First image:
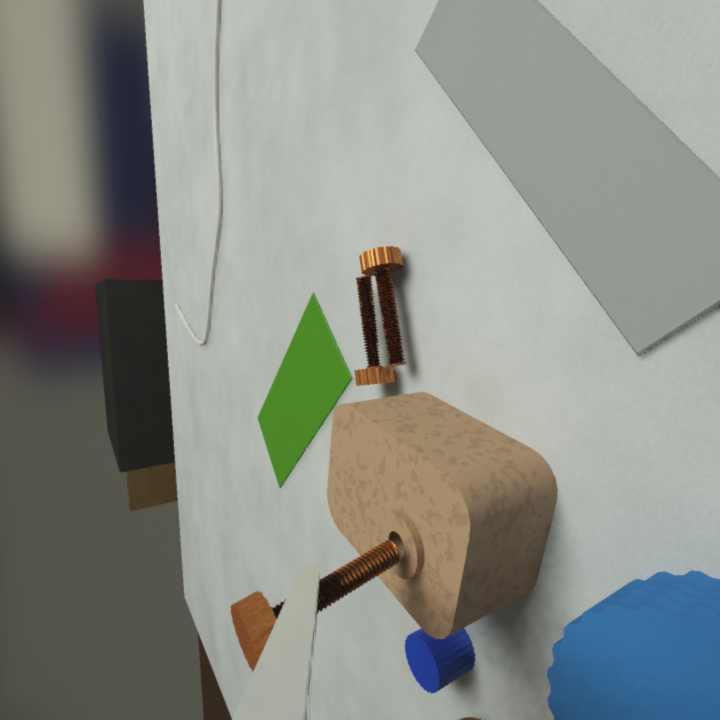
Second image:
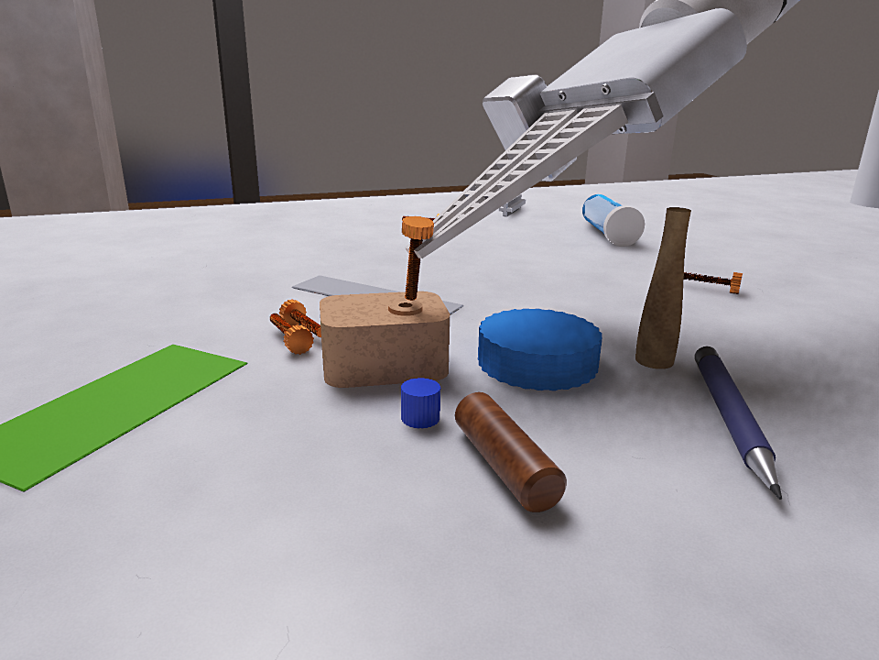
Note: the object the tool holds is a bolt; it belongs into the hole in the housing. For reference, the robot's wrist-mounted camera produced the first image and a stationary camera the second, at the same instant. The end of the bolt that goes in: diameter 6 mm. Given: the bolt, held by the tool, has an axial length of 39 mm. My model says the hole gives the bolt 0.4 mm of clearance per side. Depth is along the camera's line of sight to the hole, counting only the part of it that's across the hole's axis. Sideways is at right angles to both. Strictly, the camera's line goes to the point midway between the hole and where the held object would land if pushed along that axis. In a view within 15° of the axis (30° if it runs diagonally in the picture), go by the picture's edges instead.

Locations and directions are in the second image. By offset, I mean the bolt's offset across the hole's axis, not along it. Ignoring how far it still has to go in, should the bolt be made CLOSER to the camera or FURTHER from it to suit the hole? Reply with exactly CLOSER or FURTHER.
CLOSER
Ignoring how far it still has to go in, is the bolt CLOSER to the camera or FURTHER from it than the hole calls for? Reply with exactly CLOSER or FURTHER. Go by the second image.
FURTHER
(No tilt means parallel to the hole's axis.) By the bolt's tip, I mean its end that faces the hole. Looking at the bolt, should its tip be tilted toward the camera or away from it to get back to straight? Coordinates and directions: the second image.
toward
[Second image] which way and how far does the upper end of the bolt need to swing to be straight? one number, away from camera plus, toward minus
+7.6°
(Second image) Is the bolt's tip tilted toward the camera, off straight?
No.
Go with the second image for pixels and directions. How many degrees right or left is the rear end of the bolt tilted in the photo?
5.0° right.
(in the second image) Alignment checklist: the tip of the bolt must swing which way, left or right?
right
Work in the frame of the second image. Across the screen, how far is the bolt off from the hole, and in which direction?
2.5 mm to the right
